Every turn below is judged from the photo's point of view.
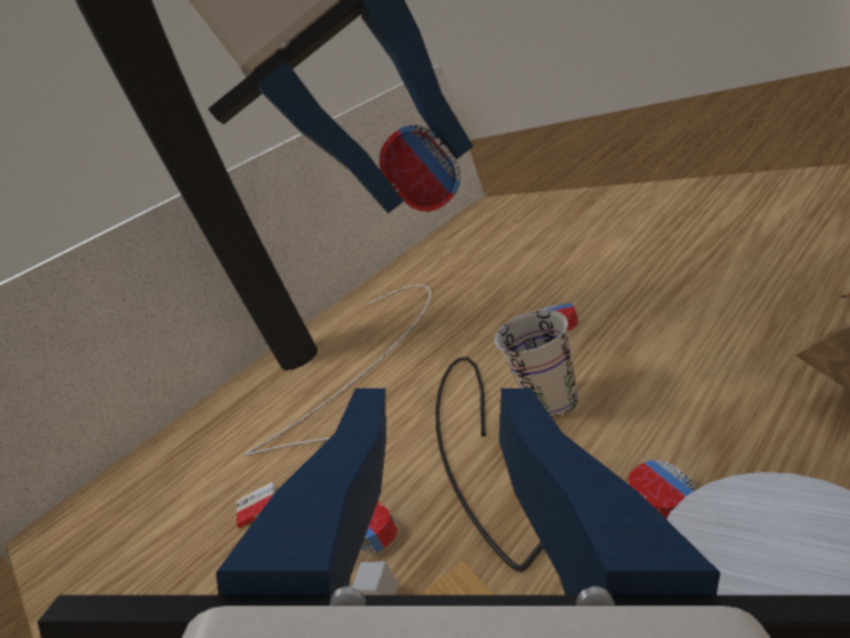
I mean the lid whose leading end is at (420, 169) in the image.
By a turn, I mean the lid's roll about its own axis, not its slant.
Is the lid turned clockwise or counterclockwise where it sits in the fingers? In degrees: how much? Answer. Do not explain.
Counterclockwise, 4°
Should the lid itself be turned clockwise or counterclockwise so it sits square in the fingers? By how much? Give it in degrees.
Clockwise, 4°
